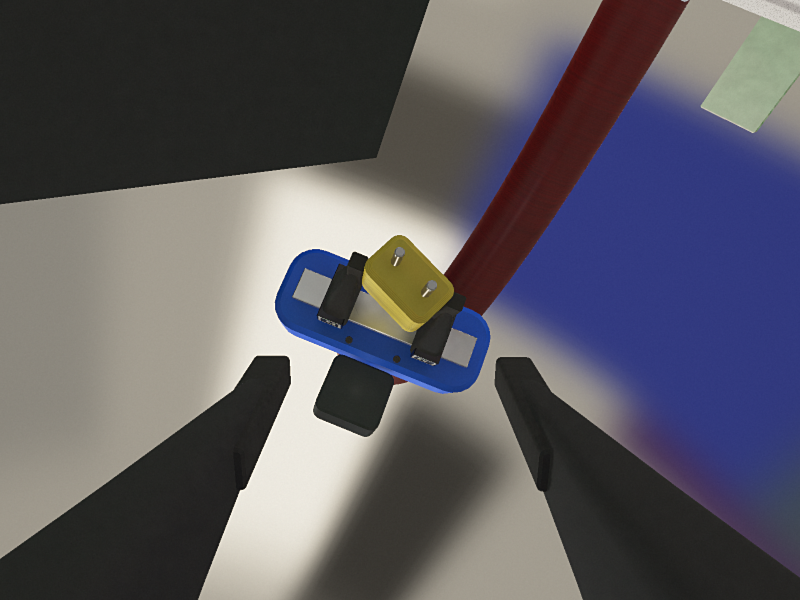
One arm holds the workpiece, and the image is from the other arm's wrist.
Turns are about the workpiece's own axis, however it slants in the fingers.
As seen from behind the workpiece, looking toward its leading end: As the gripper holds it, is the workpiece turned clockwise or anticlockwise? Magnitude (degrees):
25 degrees anticlockwise

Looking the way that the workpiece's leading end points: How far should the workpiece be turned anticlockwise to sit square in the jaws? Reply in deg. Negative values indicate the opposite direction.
-25
